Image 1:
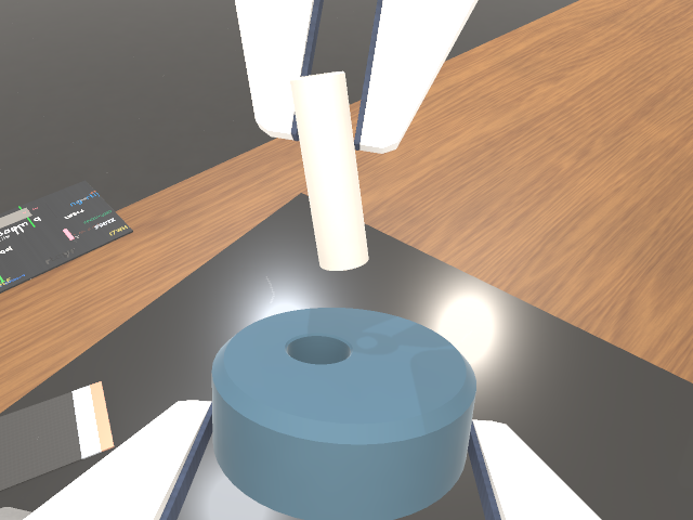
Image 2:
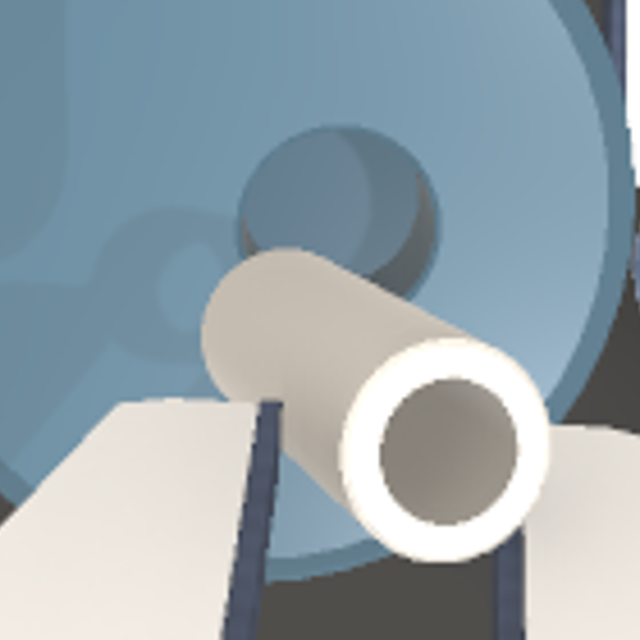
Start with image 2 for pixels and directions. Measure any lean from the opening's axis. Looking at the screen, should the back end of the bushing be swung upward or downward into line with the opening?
downward
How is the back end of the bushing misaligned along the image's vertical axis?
Tilted up
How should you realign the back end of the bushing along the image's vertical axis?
Tilt it down
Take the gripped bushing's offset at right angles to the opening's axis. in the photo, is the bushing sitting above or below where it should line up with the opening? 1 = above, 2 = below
2
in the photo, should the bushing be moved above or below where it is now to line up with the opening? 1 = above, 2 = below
1
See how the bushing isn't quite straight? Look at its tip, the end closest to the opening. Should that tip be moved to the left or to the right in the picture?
Right
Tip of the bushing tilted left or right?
Left
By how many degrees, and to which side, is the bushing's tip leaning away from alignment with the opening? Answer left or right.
11.1 degrees, left
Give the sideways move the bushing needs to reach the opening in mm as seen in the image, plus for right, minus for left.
+3.6 mm
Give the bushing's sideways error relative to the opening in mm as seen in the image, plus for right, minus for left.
-3.6 mm
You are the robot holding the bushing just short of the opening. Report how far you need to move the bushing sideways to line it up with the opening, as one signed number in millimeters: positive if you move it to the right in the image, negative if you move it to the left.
+3.6 mm
